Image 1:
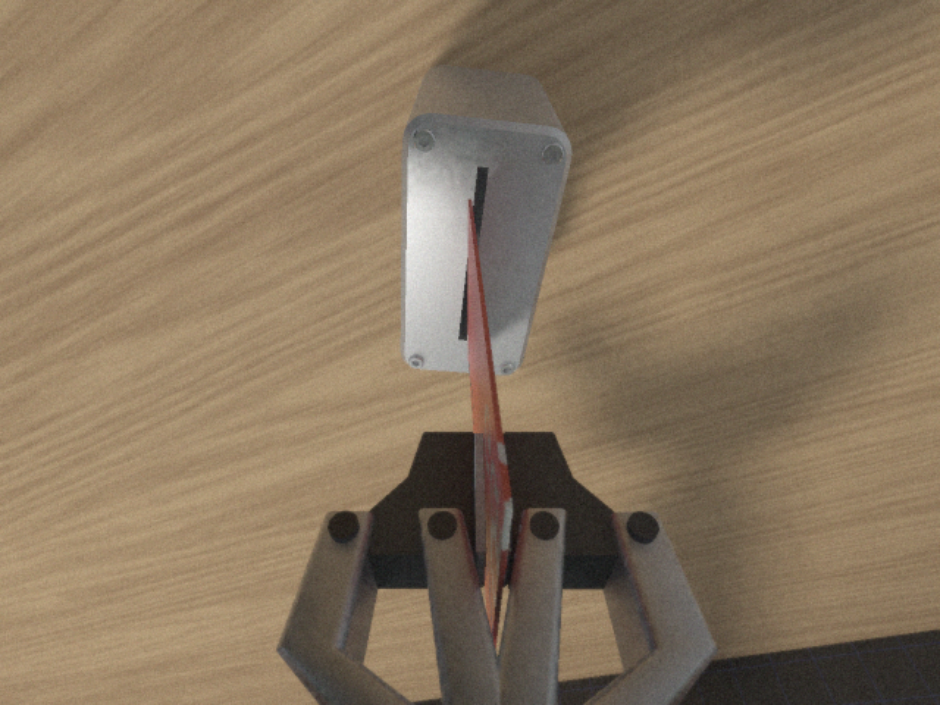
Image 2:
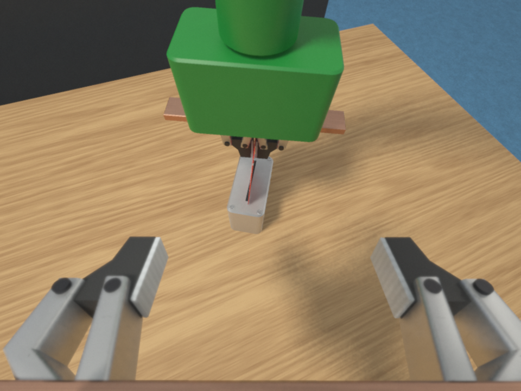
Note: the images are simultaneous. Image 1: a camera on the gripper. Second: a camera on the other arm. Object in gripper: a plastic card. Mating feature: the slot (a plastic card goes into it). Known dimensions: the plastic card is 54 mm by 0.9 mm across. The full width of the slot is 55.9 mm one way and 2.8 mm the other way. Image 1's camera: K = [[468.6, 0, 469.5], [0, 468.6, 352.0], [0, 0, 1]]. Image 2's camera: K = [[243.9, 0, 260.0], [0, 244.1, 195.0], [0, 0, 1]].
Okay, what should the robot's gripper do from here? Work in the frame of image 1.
Tilt the plastic card's back end 3° left, pivoting on its tip. Turn it 6° clockwise, as seen from its back end. Move the plastic card 6.0 mm to the near side. Then guide it straight in.
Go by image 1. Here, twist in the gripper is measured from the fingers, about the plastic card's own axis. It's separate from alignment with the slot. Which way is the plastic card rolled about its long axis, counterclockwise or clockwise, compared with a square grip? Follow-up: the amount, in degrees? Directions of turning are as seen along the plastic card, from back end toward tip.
0°
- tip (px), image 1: (469, 289)
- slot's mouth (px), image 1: (471, 265)
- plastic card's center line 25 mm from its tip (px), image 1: (474, 344)
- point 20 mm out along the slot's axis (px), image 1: (471, 305)
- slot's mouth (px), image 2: (251, 179)
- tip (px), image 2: (250, 183)
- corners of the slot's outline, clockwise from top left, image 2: (254, 160), (256, 160), (247, 201), (245, 200)
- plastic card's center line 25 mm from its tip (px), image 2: (251, 171)
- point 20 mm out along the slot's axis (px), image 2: (251, 170)
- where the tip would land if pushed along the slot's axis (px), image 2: (250, 184)
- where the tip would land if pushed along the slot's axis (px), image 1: (469, 283)
